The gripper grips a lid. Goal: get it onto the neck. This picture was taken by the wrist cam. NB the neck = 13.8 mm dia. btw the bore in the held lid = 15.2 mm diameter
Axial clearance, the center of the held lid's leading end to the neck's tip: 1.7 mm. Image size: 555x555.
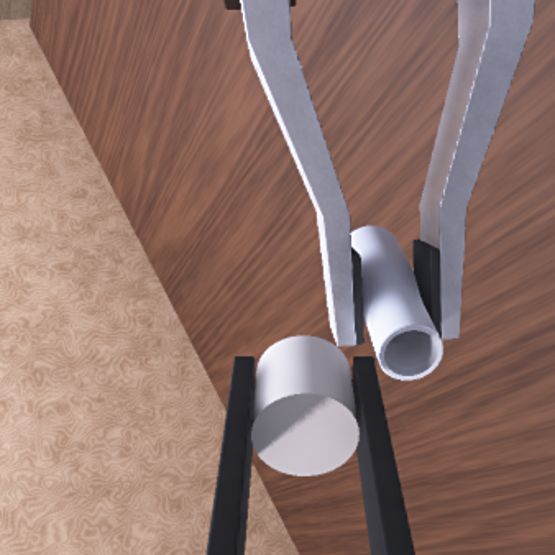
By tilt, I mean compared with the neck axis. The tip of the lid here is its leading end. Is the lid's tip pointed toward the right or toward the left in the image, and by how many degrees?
Toward the right, 2.9°
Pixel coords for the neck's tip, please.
[411, 353]
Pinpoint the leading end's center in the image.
[303, 374]
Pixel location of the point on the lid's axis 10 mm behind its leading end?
[304, 405]
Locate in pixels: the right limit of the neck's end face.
[443, 345]
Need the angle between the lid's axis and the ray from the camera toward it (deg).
36.6
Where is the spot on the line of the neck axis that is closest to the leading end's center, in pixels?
[412, 358]
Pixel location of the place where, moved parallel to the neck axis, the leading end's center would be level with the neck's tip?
[302, 369]
